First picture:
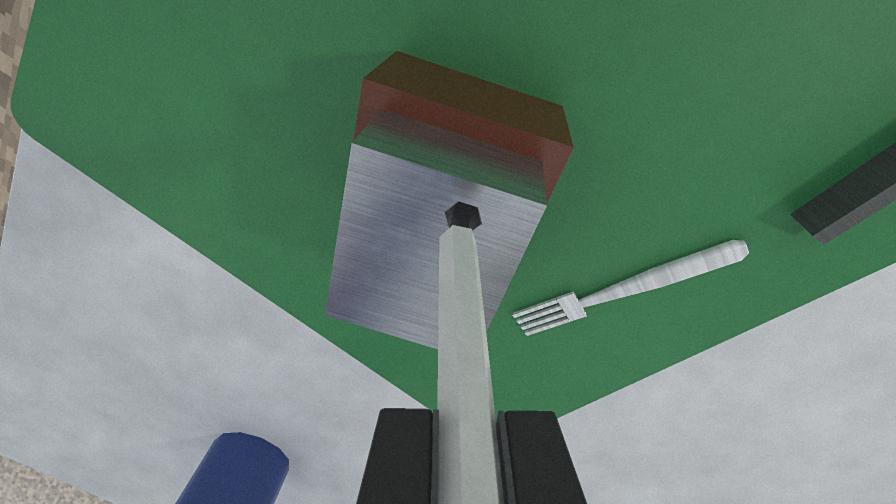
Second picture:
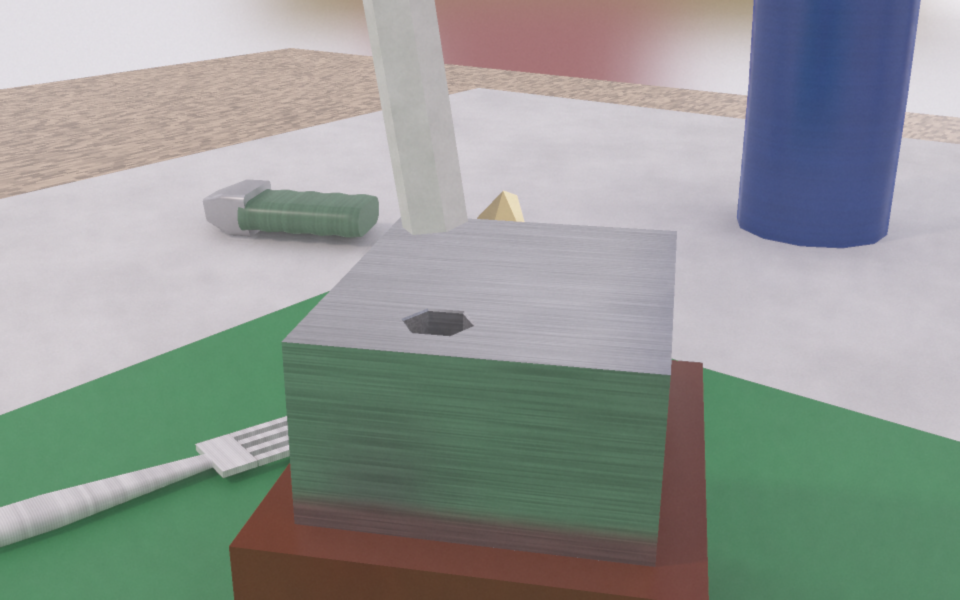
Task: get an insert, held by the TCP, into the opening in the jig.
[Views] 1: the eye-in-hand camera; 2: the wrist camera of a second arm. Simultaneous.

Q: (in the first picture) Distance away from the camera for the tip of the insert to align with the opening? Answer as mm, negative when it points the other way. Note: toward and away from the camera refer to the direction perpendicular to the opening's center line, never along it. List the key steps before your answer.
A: The first picture: tip at [458, 240], opening at [462, 218]
The second picture: tip at [435, 224], opening at [438, 321]
Let g be the gap along the axis, d the offset away from the first picture's camera, and s the offset to the right in the first picture
s ≈ -0.1 mm
In the first picture it looks 6.0 mm out along the axis: 0.51 g + 0.86 d = 6.0
In the second picture it looks 14.9 mm out along the axis: 0.93 g + 0.38 d + 0.05 s = 14.9
Solving: g = 17.4 mm, d = -3.3 mm
Answer: 3.3
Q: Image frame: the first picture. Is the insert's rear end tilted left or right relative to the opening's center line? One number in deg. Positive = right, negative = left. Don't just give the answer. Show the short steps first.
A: Tip at [458, 240]
50 mm back along its center line: [465, 397]
If it were straight, that would be at [425, 393]
The difference has a component of 40.9 px right
At about 5.64 px/mm, that's 40.9 / 5.64 = 7.3 mm
Its rear end leans asin(7.3 / 50) = 8° that way, so its tip points left
Answer: 8
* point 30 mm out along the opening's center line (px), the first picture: [450, 278]
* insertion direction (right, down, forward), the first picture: [0.14, -0.56, 0.82]
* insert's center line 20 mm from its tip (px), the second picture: [413, 94]
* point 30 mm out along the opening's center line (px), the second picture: [436, 139]
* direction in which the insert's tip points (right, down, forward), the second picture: [0.14, 0.92, 0.35]
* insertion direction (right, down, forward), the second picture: [0.00, 0.93, 0.36]
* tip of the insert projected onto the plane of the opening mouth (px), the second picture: [436, 330]
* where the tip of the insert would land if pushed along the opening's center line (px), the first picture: [464, 209]
